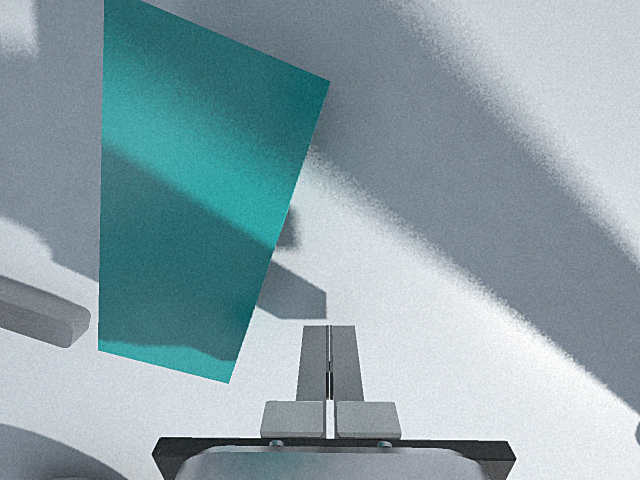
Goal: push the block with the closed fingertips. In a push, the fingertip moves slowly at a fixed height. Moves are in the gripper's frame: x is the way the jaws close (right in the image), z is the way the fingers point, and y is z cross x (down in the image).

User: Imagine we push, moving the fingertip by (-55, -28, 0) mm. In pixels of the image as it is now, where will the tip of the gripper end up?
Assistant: (218, 295)

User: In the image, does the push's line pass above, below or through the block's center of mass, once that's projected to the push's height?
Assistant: Below it

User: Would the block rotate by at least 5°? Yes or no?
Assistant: Yes
